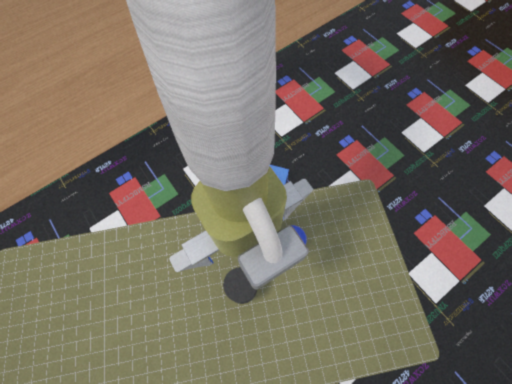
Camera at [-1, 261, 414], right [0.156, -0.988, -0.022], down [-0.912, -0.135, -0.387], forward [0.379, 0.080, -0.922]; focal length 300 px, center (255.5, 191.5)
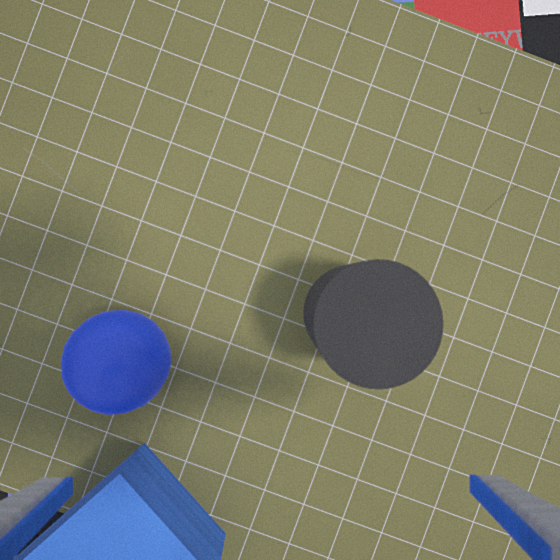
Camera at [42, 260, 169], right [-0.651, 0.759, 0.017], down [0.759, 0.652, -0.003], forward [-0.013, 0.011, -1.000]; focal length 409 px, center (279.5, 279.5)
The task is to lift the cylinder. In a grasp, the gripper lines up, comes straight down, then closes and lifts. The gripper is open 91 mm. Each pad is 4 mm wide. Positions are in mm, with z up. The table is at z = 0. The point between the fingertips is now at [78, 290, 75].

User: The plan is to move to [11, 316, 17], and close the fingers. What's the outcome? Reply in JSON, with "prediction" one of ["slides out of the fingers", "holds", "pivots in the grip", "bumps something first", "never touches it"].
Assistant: {"prediction": "bumps something first"}
